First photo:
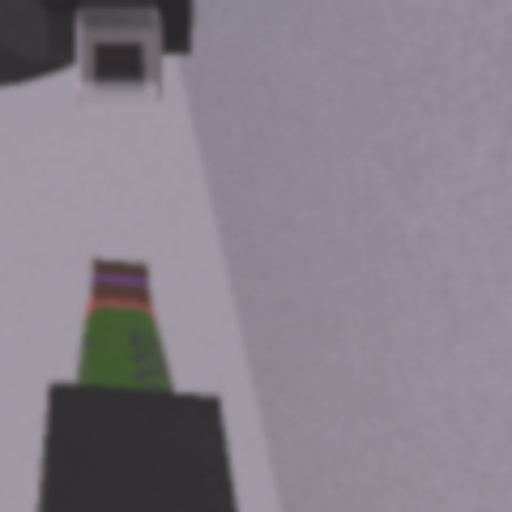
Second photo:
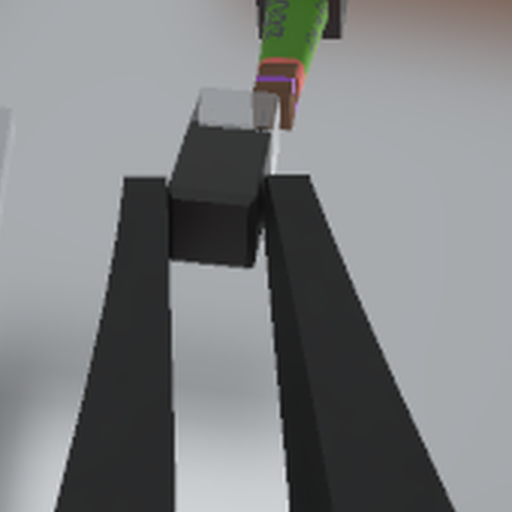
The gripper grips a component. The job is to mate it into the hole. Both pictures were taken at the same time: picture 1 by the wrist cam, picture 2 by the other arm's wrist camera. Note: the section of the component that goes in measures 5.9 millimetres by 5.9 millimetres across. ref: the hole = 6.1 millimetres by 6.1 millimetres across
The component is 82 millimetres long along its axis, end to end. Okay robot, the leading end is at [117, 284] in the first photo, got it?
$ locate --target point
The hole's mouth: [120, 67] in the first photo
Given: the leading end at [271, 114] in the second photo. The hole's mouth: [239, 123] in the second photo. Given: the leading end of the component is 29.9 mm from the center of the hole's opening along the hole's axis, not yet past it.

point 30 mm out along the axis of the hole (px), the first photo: [130, 151]
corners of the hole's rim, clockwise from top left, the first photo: [94, 42], [146, 42], [145, 91], [94, 91]
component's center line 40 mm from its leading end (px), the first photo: [127, 464]
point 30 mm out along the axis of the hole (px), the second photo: [267, 21]
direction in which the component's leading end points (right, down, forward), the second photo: [-0.20, 0.58, -0.79]
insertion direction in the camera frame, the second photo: [-0.18, 0.57, -0.80]
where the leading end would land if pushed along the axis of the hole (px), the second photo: [245, 226]
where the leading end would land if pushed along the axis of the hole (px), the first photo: [109, 186]
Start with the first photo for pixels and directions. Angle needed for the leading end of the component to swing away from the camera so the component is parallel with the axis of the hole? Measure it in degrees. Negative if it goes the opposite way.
-1.0
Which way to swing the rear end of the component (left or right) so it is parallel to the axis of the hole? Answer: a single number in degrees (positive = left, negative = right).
-0.6
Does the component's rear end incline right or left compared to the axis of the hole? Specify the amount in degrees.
left, 0.6°
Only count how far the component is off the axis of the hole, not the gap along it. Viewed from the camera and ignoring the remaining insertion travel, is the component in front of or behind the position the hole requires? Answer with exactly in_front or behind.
behind
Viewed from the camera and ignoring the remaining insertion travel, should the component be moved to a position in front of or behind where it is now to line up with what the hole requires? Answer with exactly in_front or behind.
in_front
